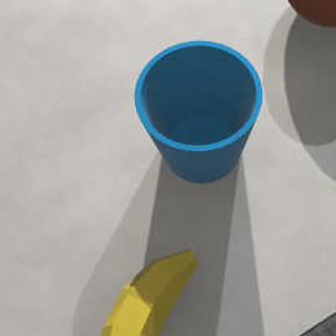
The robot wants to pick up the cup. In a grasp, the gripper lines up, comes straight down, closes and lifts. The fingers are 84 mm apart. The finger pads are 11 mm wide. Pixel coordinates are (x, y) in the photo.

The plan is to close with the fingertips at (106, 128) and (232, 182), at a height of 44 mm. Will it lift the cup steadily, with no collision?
No
